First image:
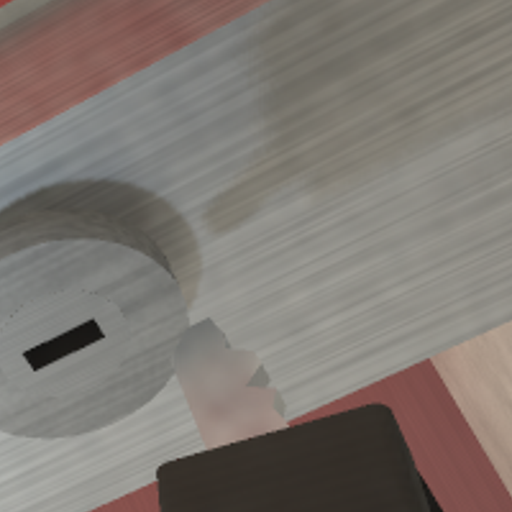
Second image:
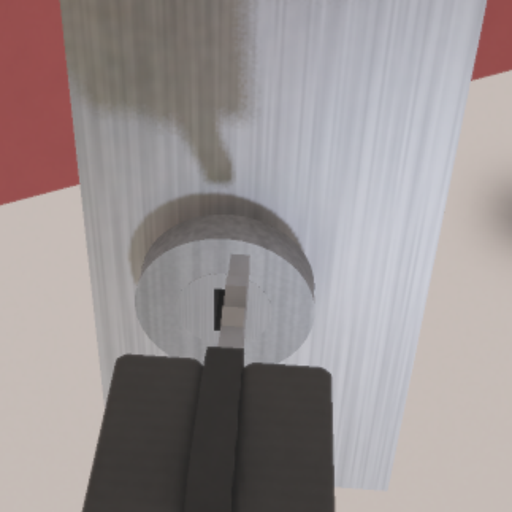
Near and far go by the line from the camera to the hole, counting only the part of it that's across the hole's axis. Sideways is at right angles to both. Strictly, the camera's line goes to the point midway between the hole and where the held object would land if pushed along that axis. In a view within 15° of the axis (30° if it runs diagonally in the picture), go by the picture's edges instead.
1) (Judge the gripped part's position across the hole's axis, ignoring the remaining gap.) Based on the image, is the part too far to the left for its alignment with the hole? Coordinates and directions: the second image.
No

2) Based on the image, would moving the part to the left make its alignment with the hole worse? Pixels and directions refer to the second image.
No

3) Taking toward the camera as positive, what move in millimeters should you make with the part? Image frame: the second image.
-13.1 mm
